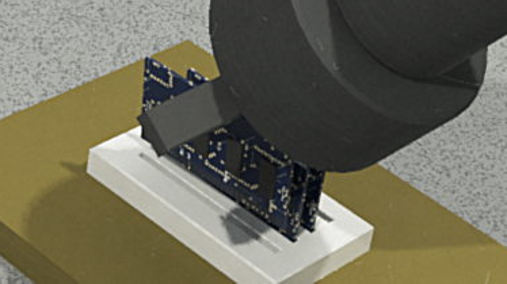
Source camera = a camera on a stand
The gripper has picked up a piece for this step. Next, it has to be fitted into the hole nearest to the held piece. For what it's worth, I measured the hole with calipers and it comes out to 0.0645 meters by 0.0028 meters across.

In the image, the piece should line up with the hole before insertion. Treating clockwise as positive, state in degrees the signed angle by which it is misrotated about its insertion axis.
-3°
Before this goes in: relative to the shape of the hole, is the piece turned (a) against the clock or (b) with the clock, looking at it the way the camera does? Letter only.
a
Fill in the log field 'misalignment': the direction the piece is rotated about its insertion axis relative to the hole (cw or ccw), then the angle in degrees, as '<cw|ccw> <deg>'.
ccw 3
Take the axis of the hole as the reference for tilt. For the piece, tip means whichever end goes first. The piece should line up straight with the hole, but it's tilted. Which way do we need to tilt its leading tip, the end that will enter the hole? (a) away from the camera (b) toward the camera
b
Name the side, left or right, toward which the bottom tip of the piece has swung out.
right
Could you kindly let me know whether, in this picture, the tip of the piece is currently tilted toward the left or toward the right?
The tip is tilted toward the right.
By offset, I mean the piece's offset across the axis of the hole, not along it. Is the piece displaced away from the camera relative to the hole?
No
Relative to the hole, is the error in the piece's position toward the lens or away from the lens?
Toward the lens
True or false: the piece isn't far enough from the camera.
True
